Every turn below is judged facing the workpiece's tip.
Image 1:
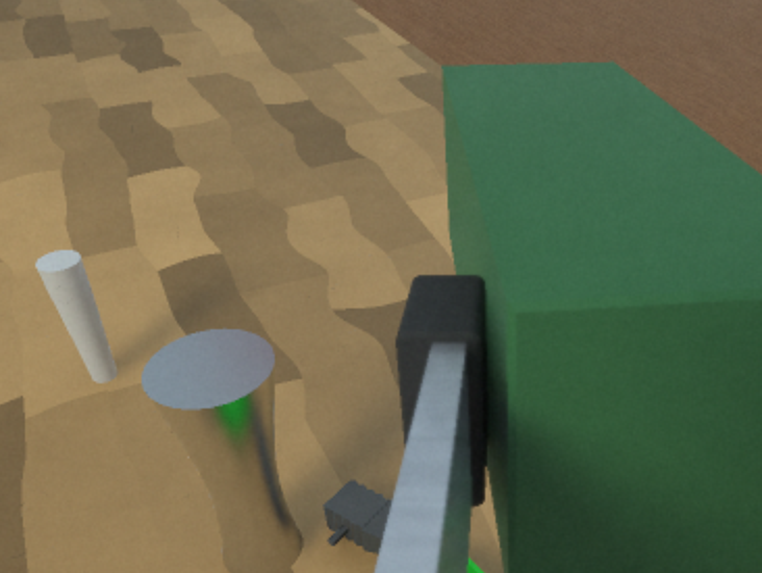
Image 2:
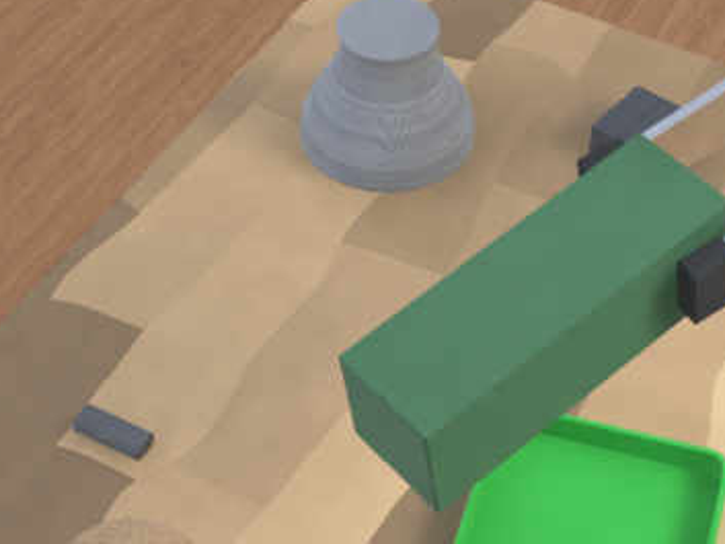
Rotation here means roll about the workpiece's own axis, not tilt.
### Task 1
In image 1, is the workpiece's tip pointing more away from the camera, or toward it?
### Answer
Away

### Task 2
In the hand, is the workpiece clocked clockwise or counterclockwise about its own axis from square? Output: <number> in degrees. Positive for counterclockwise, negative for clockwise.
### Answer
0
